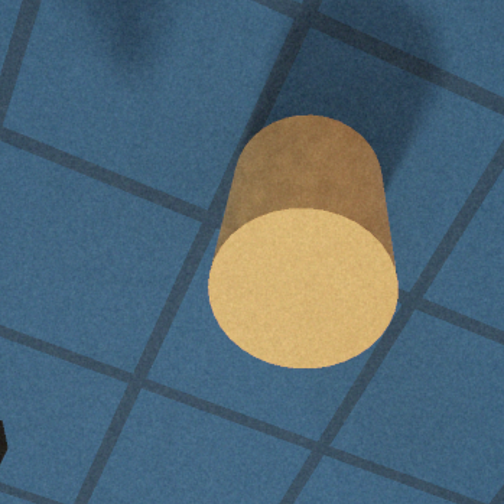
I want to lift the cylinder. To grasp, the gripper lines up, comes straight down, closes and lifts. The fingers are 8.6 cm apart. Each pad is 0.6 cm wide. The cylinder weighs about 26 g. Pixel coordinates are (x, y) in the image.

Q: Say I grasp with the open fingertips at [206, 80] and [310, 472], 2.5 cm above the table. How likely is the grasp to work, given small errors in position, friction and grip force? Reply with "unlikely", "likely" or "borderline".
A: unlikely
